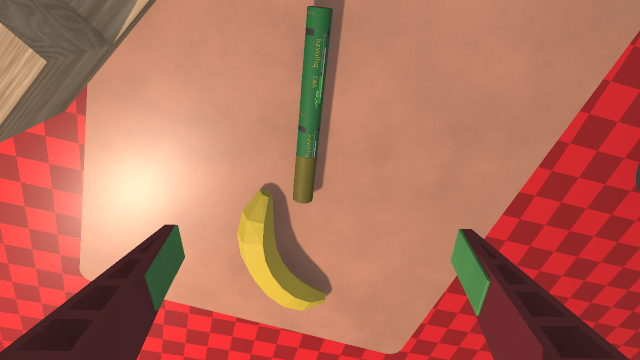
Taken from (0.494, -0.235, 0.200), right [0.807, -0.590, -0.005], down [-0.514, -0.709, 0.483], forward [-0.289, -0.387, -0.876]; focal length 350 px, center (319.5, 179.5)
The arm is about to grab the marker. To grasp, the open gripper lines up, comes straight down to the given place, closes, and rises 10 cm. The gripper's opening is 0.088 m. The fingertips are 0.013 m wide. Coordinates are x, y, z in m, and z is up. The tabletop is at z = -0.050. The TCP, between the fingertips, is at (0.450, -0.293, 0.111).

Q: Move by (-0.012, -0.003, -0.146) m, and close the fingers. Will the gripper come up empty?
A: Yes

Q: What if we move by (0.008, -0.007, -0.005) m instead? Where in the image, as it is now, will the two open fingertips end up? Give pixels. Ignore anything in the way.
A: (220, 233) and (481, 237)

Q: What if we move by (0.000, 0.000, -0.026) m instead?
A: (205, 198) and (432, 202)
